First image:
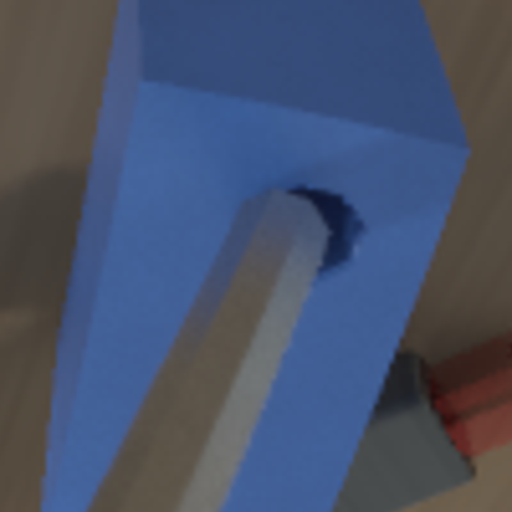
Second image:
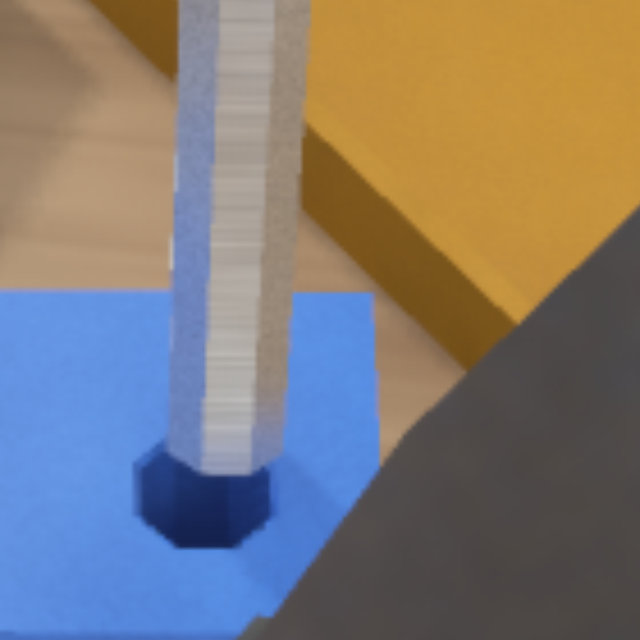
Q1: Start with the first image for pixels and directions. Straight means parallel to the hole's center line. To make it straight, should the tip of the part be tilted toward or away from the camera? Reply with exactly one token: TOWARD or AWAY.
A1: TOWARD
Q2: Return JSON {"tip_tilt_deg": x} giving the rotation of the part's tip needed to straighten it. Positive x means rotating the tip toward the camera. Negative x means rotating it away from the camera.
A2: {"tip_tilt_deg": 6}
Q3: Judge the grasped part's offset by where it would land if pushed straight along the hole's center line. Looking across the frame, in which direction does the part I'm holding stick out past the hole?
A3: To the left.
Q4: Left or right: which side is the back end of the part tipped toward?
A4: Left
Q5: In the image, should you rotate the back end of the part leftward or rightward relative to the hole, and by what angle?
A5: Rightward, 15°
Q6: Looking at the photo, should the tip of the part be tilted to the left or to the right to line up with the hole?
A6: To the left.
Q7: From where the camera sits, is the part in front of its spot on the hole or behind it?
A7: in front
